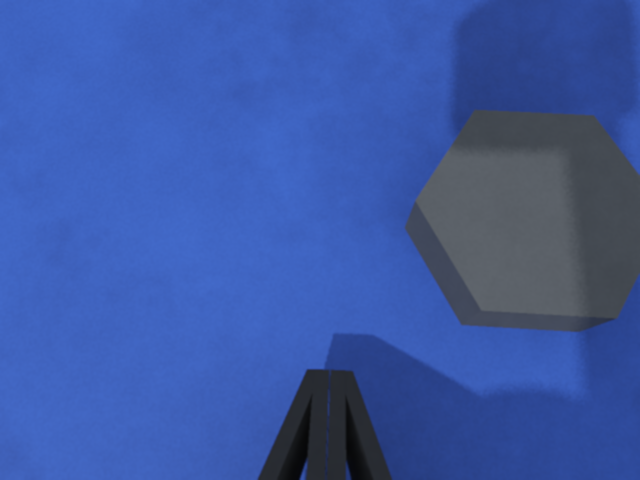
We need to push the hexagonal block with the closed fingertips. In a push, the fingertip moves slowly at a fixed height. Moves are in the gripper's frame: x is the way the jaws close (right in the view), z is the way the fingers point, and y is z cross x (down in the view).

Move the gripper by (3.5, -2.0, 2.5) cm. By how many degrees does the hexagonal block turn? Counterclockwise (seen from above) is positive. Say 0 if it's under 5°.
0
